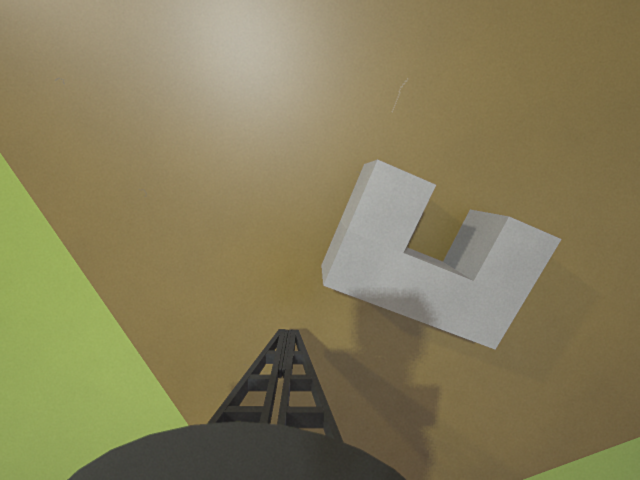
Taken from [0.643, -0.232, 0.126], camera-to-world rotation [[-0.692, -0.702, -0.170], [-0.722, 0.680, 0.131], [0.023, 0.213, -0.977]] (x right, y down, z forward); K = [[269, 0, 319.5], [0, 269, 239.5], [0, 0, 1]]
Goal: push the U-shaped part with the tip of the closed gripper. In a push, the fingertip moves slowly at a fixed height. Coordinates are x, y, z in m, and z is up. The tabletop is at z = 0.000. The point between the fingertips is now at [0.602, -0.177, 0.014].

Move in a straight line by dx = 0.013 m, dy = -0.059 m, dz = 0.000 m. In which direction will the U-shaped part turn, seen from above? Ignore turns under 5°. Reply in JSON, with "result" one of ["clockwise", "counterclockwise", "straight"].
{"result": "clockwise"}

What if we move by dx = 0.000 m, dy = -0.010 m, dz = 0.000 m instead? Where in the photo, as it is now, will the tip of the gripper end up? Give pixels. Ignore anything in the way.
[303, 319]

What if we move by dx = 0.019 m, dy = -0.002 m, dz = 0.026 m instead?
[247, 336]
